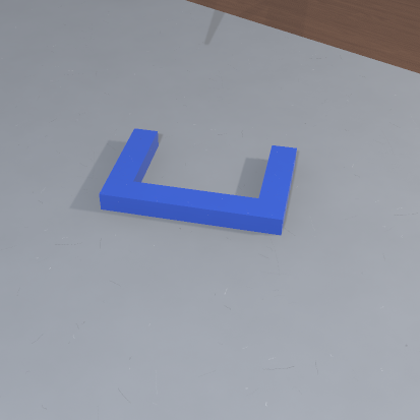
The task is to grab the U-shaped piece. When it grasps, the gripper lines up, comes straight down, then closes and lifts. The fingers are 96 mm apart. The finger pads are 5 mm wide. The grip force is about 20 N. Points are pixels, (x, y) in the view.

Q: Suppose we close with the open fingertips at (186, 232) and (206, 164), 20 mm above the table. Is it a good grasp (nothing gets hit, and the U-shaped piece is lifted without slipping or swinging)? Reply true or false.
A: false
